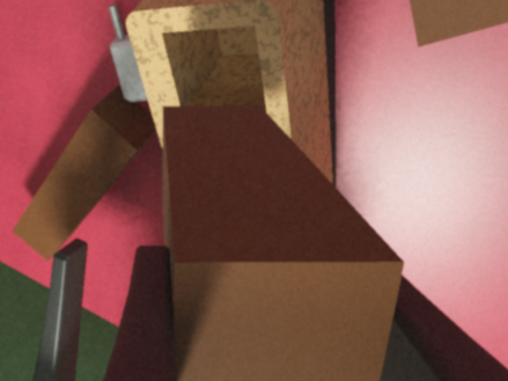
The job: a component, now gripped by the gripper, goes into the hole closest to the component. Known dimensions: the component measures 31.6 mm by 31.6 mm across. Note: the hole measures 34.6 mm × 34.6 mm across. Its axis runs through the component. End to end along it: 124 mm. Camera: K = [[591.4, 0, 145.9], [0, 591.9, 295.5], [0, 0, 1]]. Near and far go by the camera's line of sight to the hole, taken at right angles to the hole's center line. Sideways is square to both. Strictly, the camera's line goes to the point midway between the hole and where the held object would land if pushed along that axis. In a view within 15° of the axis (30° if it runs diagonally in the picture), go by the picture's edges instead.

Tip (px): (209, 154)
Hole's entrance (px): (215, 75)
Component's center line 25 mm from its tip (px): (216, 174)
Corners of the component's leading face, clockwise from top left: (162, 106), (260, 105), (252, 199), (162, 199)
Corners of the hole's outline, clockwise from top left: (161, 32), (254, 25), (267, 116), (182, 117)
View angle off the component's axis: 15°
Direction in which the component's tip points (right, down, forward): [0.01, -0.46, 0.89]
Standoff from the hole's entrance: 34.5 mm
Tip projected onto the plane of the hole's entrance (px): (240, 97)
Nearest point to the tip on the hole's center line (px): (181, 131)

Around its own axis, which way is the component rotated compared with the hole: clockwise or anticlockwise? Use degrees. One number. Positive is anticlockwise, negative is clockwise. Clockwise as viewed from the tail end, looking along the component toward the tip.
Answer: -11

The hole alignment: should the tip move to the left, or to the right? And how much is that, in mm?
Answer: Left, 12.0 mm

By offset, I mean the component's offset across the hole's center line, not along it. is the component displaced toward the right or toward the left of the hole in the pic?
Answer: toward the right

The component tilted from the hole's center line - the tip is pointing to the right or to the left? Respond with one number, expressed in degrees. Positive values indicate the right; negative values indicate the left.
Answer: -10

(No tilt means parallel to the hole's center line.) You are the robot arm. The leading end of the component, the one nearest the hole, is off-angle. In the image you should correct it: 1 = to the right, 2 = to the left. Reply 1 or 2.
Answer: 1

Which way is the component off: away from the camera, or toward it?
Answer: away

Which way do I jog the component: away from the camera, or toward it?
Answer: toward

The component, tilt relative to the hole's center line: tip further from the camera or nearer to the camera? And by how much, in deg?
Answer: Further, 33°

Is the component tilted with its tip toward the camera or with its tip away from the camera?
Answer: It's tilted 33° with its tip away from the camera.
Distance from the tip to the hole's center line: 12.2 mm
